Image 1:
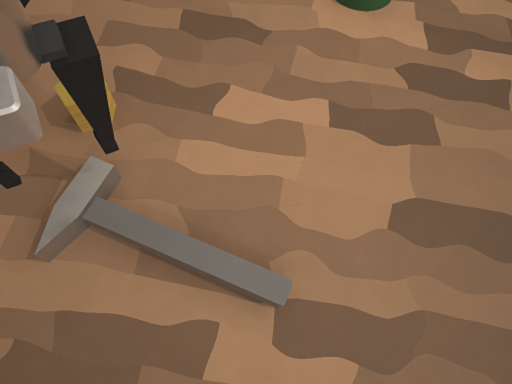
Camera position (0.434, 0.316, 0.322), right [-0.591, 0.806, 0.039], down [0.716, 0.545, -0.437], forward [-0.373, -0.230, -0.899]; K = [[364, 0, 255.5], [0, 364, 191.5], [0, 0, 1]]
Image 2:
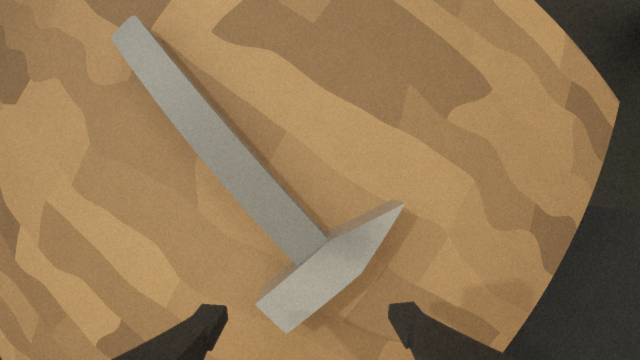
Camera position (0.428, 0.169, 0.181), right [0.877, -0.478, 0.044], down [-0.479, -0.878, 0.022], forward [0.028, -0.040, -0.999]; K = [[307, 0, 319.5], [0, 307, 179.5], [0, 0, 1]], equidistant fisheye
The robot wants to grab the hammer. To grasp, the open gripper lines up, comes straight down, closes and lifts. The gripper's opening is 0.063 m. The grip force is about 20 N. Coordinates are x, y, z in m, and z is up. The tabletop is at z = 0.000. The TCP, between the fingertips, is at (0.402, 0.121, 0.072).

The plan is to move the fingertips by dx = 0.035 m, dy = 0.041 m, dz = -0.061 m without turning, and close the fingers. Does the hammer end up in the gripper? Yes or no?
No

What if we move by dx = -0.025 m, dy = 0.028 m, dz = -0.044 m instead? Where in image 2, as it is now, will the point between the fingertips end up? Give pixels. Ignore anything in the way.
(239, 254)

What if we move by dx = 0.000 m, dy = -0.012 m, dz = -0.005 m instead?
(321, 331)
